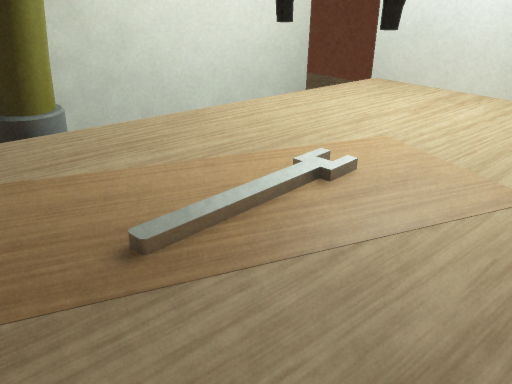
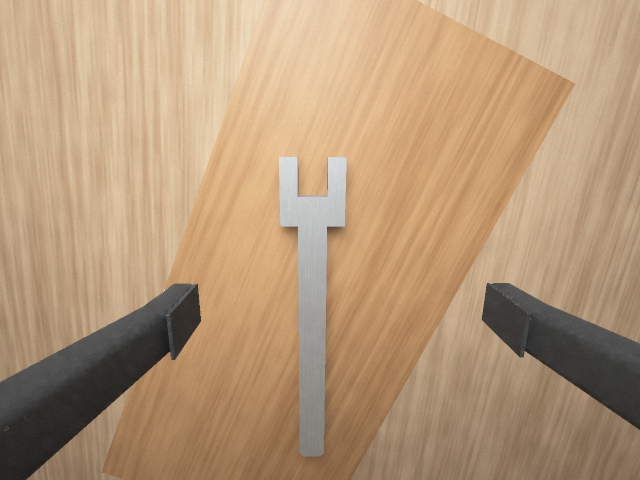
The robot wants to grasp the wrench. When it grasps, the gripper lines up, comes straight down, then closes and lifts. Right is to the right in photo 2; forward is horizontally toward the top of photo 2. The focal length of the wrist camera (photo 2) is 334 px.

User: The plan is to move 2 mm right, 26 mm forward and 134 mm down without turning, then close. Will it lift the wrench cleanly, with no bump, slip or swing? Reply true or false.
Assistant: false

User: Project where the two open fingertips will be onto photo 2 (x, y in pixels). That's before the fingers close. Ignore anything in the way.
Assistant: (262, 186) and (396, 187)

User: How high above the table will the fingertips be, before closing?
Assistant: 3 mm
